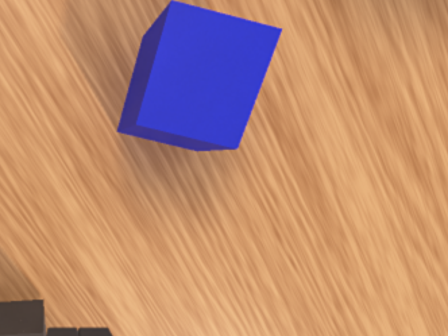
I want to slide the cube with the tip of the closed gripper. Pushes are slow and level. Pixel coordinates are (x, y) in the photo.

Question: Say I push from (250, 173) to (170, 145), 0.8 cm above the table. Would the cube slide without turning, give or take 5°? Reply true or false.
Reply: false
